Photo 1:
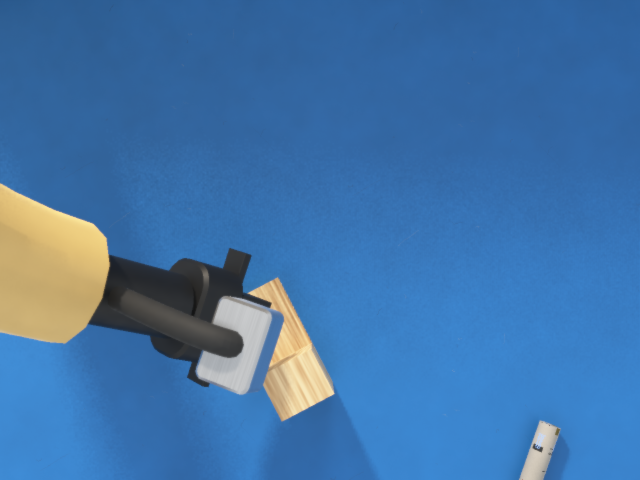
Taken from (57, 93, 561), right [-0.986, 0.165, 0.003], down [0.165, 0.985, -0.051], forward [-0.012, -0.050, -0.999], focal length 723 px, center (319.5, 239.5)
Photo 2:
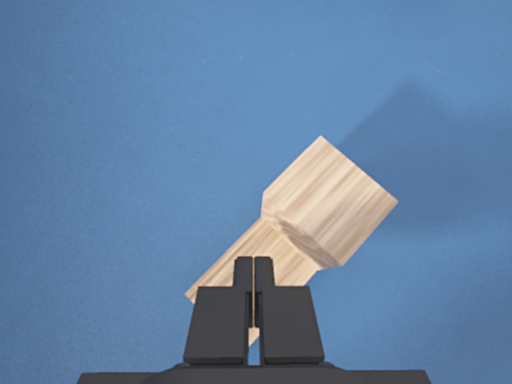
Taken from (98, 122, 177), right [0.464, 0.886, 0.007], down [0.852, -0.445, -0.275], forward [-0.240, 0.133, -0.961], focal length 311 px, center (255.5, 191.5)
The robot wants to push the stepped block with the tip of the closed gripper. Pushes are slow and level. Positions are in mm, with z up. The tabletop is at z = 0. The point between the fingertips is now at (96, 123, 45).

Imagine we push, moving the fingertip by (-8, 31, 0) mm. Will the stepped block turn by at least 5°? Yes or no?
No

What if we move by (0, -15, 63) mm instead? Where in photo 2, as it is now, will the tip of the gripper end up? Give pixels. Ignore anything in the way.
(190, 301)

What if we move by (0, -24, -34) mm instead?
(211, 298)

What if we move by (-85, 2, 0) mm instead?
(175, 109)
